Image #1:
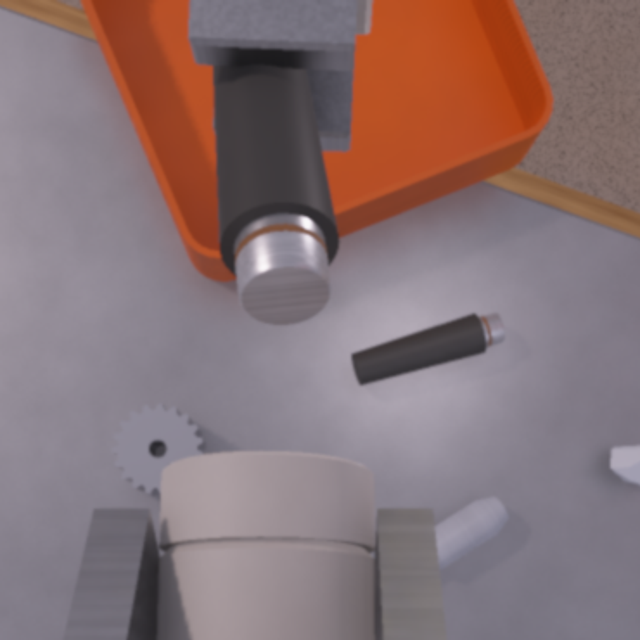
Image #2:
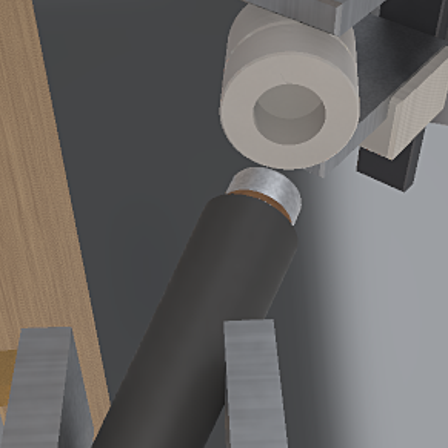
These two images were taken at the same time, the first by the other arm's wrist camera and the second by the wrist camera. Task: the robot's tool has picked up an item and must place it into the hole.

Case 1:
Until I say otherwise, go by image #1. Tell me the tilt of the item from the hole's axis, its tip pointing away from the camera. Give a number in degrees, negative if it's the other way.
-17
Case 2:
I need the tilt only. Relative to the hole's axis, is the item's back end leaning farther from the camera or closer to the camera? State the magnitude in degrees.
Farther, 17°
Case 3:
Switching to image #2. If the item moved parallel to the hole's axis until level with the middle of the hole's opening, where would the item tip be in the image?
[271, 106]
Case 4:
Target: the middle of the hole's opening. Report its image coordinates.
[289, 115]
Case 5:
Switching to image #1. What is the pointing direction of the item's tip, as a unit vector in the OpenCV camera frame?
[0.11, 0.90, -0.43]
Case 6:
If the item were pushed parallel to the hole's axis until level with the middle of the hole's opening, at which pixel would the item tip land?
[284, 479]
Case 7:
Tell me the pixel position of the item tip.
[285, 297]
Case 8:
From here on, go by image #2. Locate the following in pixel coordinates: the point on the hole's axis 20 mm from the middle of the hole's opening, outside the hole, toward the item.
[287, 185]
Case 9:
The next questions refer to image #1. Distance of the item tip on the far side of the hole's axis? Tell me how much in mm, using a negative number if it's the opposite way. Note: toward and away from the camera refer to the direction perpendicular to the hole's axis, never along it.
3.2
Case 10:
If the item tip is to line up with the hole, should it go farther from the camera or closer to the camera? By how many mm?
Closer, 3.2 mm
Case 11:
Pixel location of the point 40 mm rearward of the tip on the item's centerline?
[261, 86]
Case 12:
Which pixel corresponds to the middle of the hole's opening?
[268, 473]
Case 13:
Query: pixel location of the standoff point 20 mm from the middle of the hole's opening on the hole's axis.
[270, 318]
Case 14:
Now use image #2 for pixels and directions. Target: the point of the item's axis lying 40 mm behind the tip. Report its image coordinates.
[172, 394]
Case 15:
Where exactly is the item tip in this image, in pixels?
[267, 193]
